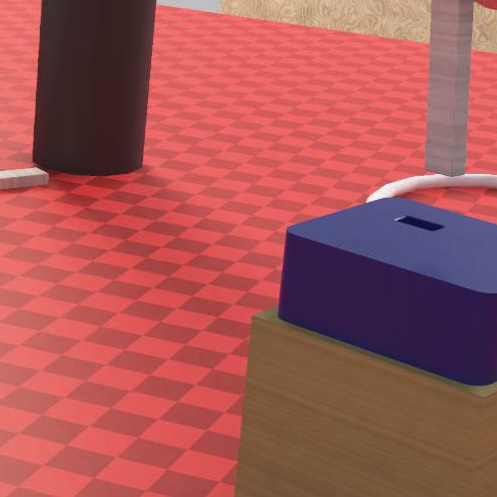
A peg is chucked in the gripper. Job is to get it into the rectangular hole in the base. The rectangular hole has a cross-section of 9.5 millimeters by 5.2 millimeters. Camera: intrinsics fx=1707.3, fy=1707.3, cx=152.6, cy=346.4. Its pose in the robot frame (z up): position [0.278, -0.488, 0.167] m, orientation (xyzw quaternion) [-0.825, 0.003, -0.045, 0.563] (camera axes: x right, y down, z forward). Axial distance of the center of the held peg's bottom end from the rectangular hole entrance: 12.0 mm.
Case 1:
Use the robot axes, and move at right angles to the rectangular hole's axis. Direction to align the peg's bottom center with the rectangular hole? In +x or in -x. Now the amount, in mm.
3 mm -x
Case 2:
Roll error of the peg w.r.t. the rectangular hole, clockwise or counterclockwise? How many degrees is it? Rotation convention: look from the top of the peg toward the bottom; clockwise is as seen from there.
16.3° clockwise
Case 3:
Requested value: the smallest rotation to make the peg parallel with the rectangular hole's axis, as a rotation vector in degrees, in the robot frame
[4, 4, 0]
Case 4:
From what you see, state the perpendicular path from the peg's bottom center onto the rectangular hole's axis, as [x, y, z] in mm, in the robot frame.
[-3.1, 2.9, 0.0]
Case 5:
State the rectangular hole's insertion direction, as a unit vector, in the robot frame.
[0.00, 0.00, -1.00]
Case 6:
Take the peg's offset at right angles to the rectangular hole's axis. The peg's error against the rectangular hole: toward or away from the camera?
Toward
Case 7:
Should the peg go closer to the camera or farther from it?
Farther
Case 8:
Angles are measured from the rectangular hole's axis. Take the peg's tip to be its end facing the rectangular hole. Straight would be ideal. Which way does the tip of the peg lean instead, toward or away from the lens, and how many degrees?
Toward the lens, 2.5°
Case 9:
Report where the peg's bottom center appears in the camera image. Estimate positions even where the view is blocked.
[444, 172]
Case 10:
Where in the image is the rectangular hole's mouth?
[419, 223]
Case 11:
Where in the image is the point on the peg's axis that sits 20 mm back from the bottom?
[449, 76]
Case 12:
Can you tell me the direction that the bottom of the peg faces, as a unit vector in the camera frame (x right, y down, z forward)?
[0.01, 0.95, 0.31]
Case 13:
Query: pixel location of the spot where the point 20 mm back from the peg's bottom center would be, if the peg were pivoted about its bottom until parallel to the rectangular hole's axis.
[457, 77]
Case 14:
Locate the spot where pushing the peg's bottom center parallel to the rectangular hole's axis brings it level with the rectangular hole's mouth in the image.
[437, 228]
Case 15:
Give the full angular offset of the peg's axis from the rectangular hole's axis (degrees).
5.6
